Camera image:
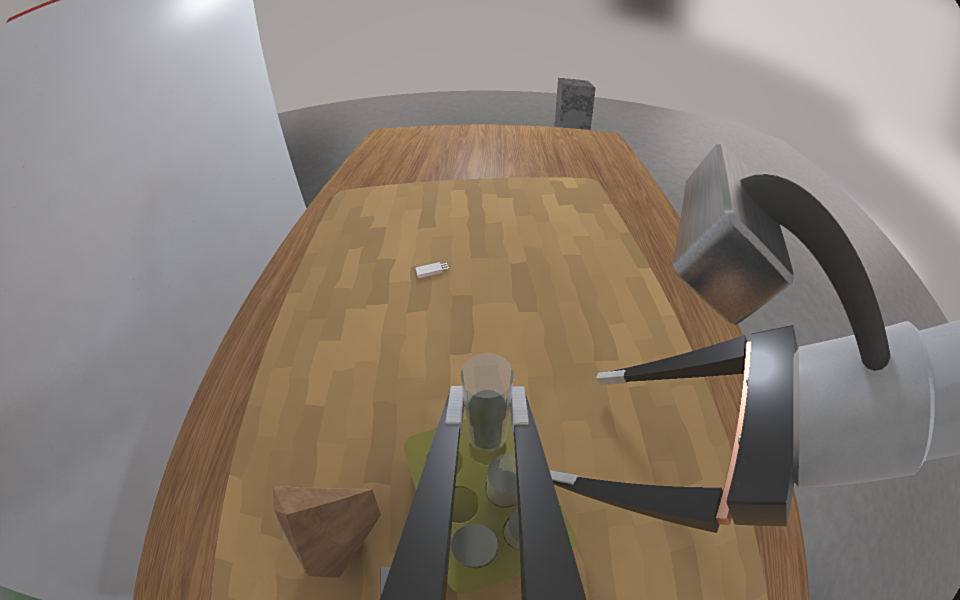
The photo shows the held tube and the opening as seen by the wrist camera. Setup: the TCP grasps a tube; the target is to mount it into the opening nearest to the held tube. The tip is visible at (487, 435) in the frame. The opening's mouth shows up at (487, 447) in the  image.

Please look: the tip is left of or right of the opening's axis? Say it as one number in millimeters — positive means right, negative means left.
0

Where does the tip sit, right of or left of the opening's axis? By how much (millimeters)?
0 mm

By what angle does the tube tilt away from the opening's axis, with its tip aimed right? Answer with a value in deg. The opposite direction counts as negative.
0
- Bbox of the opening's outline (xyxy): [469, 431, 505, 464]
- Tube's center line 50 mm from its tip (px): (487, 392)
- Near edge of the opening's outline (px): (487, 464)
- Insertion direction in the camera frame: [0.03, 0.69, 0.72]
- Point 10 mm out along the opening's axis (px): (487, 442)
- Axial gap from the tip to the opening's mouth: 21 mm
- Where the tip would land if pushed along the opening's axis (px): (487, 447)
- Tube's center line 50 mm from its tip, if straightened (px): (488, 392)
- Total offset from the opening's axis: 0 mm
